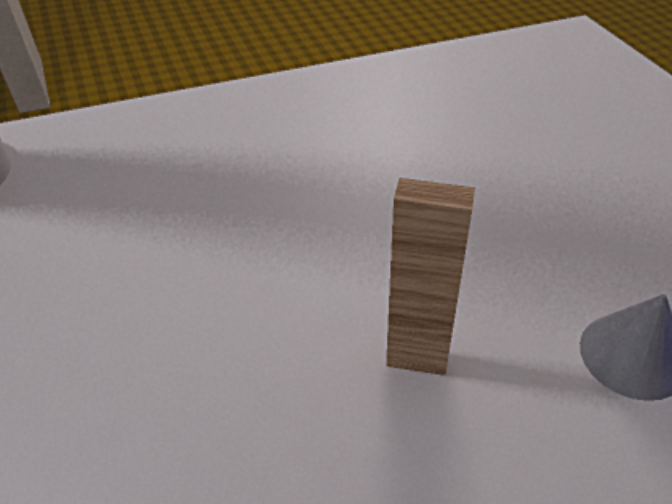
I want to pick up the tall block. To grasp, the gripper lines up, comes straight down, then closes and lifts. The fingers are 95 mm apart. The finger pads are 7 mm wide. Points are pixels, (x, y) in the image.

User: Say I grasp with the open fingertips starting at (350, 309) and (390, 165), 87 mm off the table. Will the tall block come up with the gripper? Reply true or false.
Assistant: false
